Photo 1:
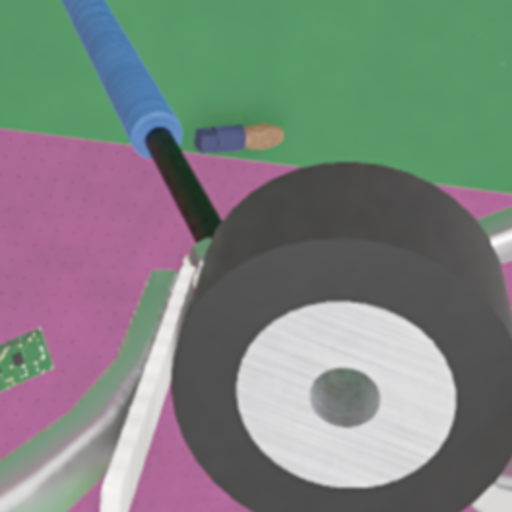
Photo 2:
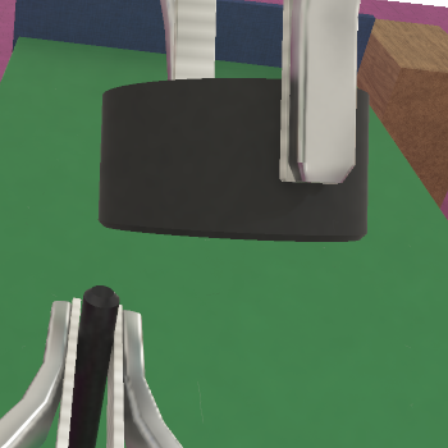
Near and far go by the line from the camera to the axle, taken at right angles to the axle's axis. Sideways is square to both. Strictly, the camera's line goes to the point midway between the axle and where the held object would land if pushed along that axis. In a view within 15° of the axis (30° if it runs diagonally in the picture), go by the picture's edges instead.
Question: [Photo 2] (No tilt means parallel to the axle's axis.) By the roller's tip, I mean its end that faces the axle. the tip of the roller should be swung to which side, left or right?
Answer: left
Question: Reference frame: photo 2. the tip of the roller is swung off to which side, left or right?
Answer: right
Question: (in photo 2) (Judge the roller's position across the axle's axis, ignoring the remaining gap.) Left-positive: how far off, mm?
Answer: -15 mm
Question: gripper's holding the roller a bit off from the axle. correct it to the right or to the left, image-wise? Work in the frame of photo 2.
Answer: to the left
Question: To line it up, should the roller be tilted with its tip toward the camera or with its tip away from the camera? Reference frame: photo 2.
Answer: Tilt it 23° with its tip away from the camera.
